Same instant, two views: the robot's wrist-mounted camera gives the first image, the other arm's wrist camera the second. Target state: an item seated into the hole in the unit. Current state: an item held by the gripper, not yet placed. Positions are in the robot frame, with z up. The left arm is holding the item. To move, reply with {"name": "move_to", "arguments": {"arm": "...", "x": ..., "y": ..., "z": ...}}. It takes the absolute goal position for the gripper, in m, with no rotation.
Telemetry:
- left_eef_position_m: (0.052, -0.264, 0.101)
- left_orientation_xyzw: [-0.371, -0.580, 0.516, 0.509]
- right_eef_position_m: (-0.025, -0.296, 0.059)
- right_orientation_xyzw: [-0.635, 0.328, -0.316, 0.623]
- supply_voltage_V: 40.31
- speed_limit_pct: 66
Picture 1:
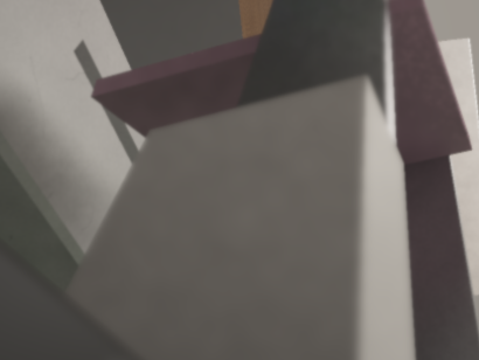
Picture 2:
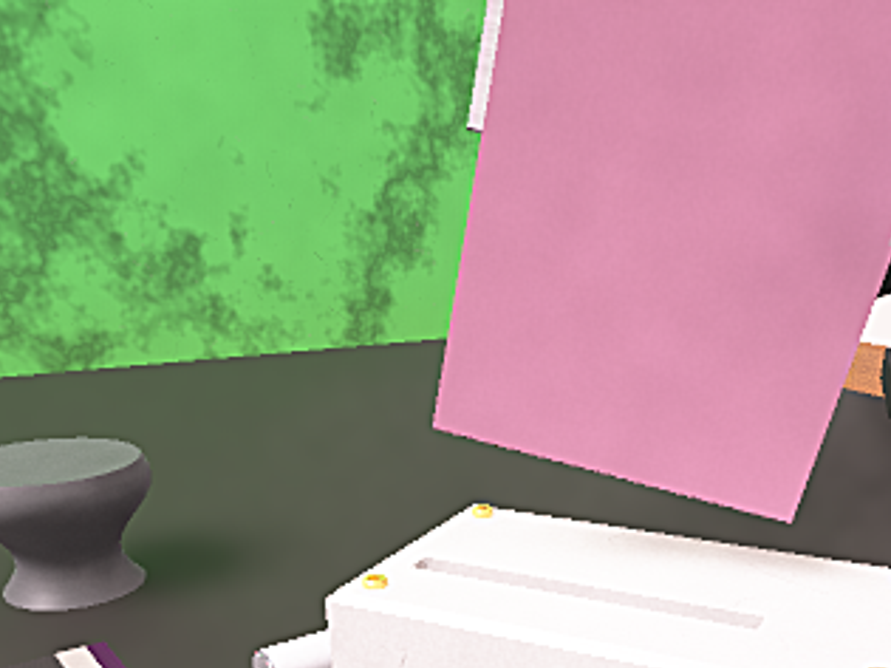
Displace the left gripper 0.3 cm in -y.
{"name": "move_to", "arguments": {"arm": "left", "x": 0.052, "y": -0.267, "z": 0.101}}
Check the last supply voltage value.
40.31 V
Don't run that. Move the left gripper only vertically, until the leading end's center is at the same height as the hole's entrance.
{"name": "move_to", "arguments": {"arm": "left", "x": 0.052, "y": -0.264, "z": 0.085}}
